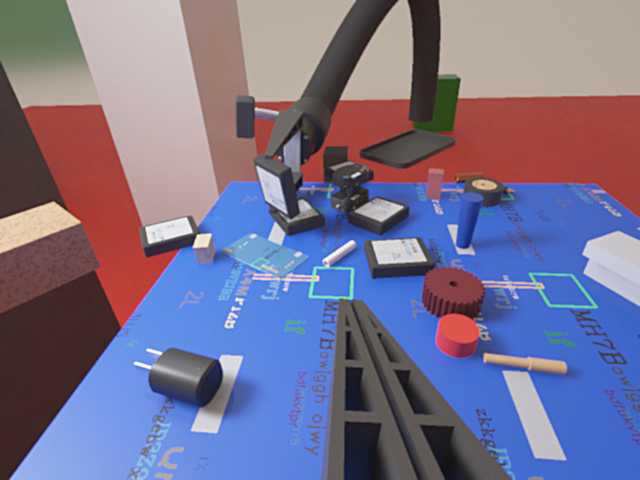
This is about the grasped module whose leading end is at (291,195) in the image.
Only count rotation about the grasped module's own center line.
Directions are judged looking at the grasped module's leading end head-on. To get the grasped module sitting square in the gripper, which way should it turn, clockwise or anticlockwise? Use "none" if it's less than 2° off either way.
Clockwise
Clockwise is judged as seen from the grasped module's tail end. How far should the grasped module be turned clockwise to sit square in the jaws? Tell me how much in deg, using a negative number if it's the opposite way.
-11.9
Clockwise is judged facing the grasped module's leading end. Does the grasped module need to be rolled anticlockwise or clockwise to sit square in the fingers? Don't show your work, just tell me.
Clockwise
